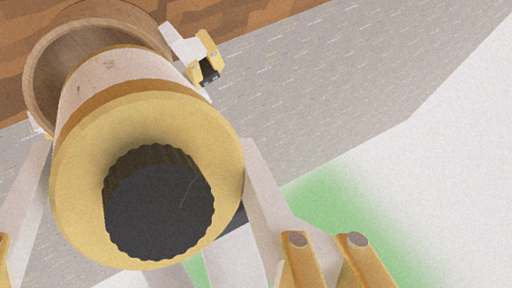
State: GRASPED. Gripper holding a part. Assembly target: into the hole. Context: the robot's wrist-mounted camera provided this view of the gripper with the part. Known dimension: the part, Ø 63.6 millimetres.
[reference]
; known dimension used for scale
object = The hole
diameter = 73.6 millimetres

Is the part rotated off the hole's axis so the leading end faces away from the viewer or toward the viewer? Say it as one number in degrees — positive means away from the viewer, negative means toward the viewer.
13

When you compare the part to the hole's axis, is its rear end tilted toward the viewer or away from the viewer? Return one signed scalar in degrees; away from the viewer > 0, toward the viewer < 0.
-13

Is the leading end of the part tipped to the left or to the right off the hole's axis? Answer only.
Left

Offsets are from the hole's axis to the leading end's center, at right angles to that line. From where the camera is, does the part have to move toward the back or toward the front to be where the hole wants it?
back

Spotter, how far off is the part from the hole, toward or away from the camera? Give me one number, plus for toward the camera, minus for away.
+2.9 mm

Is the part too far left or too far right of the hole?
right

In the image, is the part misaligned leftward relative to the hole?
No

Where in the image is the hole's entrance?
(99, 91)

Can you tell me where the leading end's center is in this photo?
(123, 104)

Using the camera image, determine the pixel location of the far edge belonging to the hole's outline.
(92, 145)

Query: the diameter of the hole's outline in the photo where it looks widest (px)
135

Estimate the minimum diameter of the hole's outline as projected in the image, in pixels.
117

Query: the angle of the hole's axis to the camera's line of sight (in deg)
30

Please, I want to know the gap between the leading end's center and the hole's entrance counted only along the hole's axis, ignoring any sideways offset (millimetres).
14.6

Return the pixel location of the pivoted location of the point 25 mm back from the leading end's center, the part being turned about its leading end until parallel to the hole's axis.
(120, 134)

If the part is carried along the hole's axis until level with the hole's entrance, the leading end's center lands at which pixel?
(124, 90)

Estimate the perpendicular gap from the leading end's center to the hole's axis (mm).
13.5
